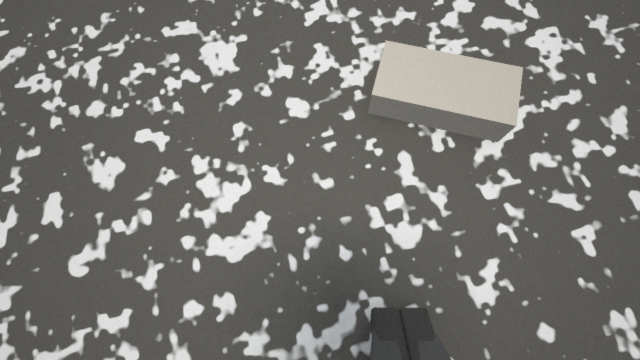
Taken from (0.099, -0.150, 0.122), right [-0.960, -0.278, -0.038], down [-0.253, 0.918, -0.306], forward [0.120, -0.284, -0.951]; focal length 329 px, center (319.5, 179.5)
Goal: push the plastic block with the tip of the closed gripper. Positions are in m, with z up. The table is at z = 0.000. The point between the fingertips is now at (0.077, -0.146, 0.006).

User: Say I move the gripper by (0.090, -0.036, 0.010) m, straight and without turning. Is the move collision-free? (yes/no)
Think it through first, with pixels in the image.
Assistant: Path of the gripper's tip: (398, 315) to (177, 138)
Height above the table: 0.006 m to 0.016 m
Nothing is in the way.
Answer: yes
